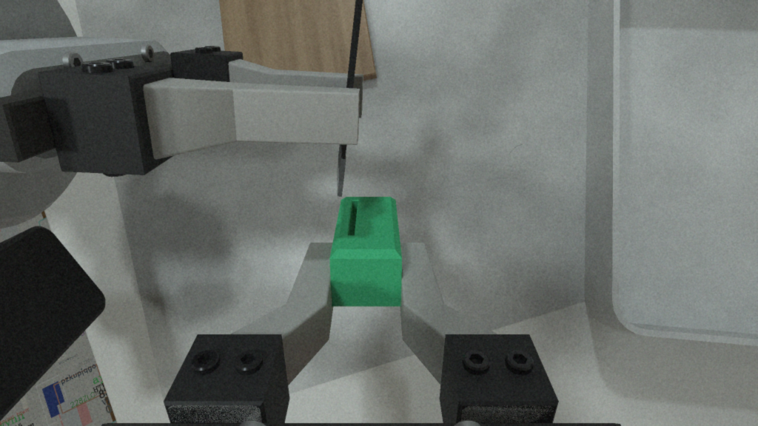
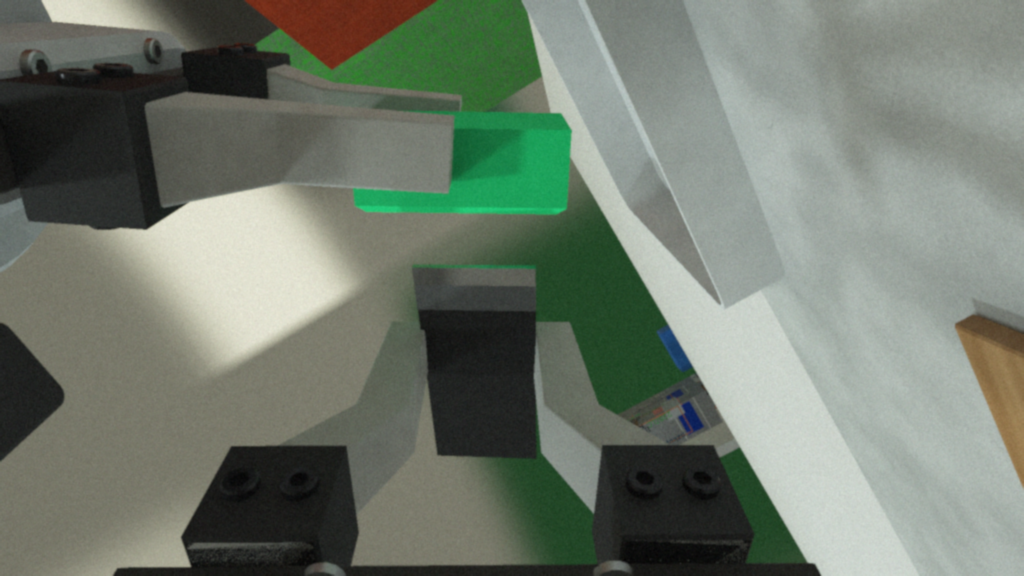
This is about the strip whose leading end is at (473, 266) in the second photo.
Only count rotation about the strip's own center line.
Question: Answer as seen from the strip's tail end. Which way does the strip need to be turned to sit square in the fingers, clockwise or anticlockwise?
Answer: Clockwise
